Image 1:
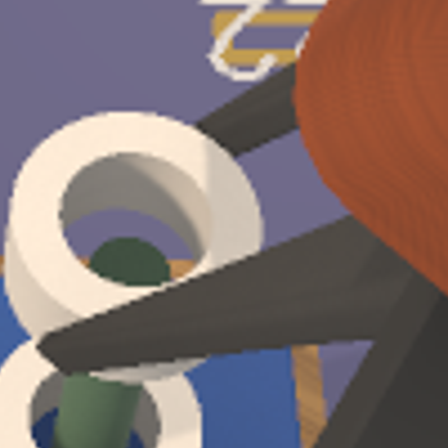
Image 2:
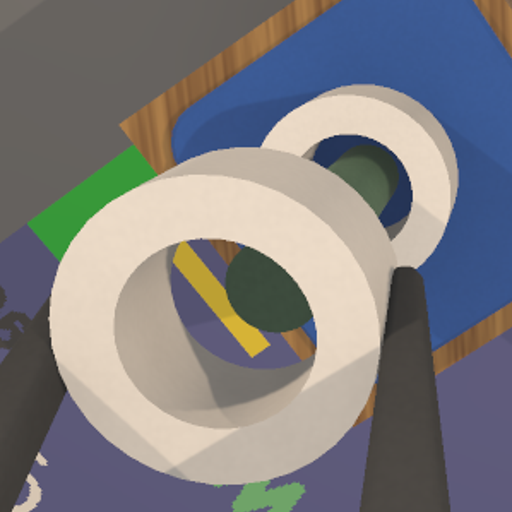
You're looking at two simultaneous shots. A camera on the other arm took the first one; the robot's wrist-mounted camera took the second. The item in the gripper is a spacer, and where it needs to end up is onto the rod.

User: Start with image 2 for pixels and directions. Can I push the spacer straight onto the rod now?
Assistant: Yes. It's lined up and straight, so guide it straight on.
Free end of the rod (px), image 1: (129, 273)
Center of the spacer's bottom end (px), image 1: (123, 273)
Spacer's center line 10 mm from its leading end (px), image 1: (132, 234)
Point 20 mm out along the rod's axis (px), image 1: (148, 193)
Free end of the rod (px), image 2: (274, 286)
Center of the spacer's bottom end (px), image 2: (258, 287)
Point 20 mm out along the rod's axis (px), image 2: (212, 360)
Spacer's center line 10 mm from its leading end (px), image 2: (228, 320)
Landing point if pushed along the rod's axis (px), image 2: (262, 283)
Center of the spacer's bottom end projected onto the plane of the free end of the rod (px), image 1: (121, 278)
